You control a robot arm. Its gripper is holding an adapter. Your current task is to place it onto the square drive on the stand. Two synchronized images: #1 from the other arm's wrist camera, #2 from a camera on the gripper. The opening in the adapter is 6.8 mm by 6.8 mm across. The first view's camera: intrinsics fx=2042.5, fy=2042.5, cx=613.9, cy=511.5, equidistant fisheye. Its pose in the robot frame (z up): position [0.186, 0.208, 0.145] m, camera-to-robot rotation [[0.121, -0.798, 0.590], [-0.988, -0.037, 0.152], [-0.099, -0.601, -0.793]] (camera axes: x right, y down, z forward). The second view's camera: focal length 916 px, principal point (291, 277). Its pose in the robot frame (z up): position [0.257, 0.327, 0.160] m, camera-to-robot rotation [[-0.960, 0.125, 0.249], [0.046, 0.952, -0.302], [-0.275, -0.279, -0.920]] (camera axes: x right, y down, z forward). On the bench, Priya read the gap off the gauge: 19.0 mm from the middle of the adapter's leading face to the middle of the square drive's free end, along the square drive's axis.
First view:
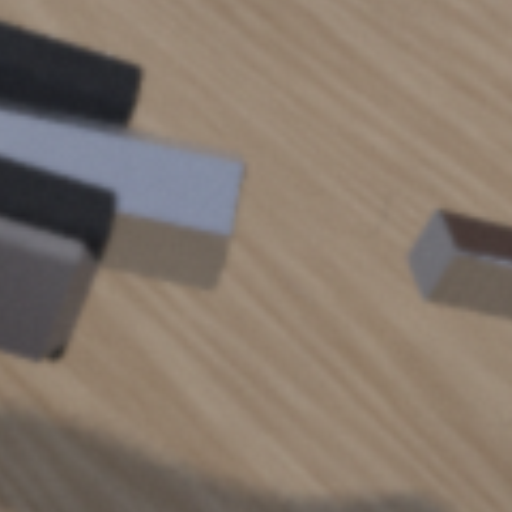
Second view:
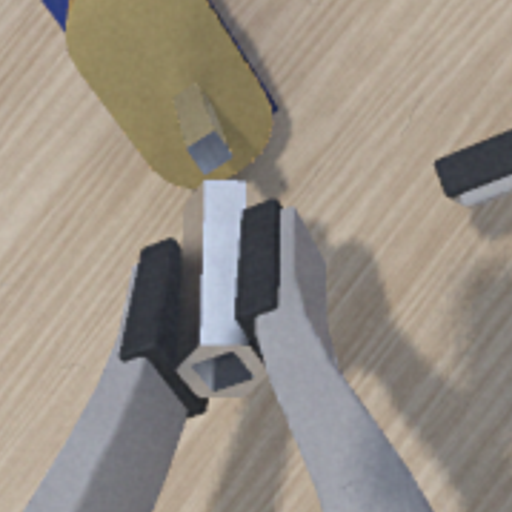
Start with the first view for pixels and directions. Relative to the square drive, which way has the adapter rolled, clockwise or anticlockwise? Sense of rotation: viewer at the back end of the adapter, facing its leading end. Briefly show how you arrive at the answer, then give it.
Across its leading end, its midline runs from (213, 273) to (246, 168)
Matched to the square drive, that would run from (213, 276) to (246, 165)
So it's rolled about 4° clockwise
Final answer: clockwise

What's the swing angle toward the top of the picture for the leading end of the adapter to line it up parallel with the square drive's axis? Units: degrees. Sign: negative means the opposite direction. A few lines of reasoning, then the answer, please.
Leading end at (229, 222)
10 mm back along its center line: (117, 197)
If it were straight, that would be at (125, 199)
The difference has a component of 0.1 px toward the top of the picture
At about 11.73 px/mm, that's 0.1 / 11.73 = 0.0 mm
Its back end leans asin(0.0 / 10) = 0° that way
Final answer: 0

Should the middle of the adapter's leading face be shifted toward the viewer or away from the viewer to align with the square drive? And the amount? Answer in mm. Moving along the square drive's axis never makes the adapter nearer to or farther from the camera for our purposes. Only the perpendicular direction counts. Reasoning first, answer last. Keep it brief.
The first view: leading end at (229, 222), square drive at (430, 254)
The second view: leading end at (223, 205), square drive at (209, 153)
Let g be the gap along the axis, d the offset away from the first view's camera, and s the offset downward in the first view
s ≈ 1.1 mm
In the first view it looks 17.7 mm out along the axis: 0.87 g + 0.5 d = 17.7
In the second view it looks -0.7 mm across the axis (right is positive): -0.64 d + 0.77 s = -0.7
Solving: g = 19.0 mm, d = 2.4 mm
Final answer: toward, 2.4 mm

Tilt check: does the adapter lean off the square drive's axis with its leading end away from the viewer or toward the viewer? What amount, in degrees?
toward, 19°
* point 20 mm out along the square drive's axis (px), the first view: (233, 209)
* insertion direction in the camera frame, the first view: [0.79, 0.13, 0.59]
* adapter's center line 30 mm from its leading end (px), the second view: (223, 340)
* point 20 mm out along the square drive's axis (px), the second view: (223, 193)
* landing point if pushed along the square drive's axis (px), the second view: (210, 166)
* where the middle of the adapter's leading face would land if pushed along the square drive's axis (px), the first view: (415, 263)
